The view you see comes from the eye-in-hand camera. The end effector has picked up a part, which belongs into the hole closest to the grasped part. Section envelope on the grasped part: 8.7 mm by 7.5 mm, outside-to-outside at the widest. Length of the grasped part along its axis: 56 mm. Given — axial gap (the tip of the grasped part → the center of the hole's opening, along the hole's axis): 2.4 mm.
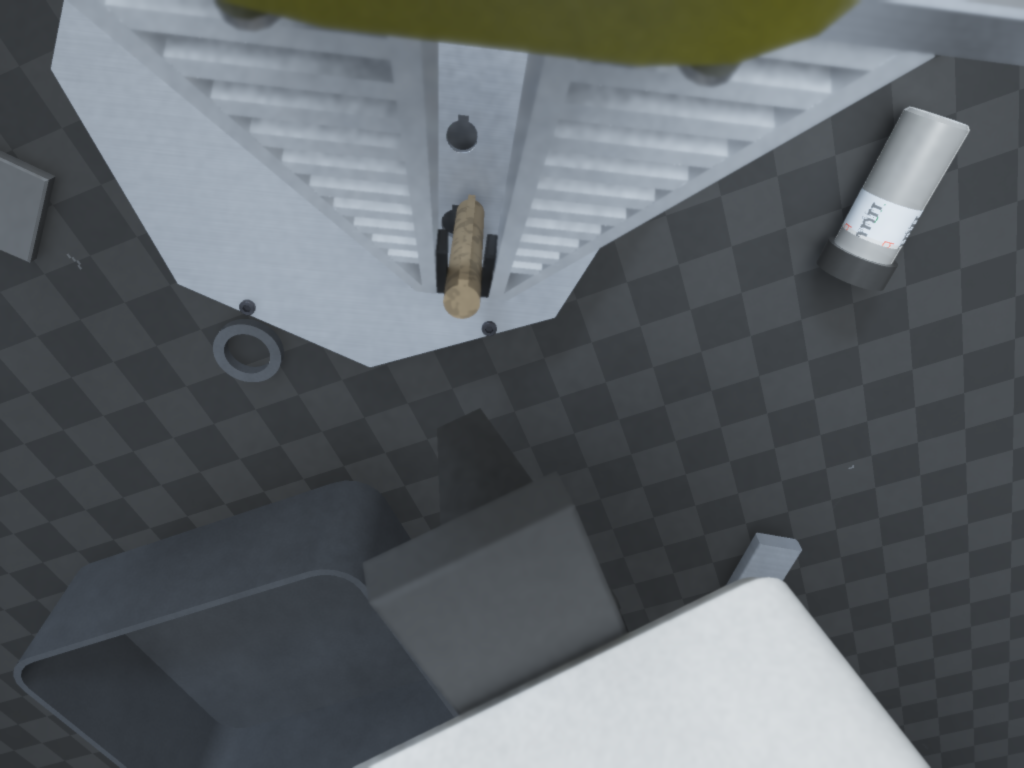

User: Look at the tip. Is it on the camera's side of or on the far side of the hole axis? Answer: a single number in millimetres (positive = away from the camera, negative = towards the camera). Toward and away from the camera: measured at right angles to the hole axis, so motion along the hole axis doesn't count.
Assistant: -4.4
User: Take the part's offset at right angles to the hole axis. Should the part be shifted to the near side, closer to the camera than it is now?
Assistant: No
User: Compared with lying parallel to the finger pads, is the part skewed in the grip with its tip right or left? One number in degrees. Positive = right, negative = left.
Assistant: 0
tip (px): [470, 212]
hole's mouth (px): [455, 223]
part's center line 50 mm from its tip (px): [462, 290]
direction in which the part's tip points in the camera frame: [-0.02, -0.53, 0.85]
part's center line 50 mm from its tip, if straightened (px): [464, 290]
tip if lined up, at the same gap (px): [455, 226]
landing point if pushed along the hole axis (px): [470, 210]
